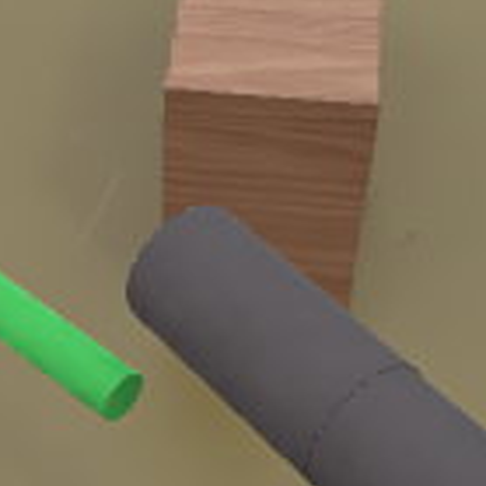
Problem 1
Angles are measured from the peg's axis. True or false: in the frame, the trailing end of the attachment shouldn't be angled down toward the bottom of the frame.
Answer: True
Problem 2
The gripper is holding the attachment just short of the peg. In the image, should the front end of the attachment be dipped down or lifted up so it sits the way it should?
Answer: down
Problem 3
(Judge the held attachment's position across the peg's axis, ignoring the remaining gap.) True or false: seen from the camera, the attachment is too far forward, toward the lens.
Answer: True
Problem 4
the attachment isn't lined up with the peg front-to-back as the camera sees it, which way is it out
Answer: forward, toward the camera
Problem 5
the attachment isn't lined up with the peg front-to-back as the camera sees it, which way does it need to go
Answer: back, away from the camera
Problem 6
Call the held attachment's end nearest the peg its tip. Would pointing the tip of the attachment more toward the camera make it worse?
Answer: No
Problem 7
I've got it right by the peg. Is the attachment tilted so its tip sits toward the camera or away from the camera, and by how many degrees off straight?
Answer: Tip away from the camera, 7.6°
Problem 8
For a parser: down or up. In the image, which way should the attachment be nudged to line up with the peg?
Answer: down
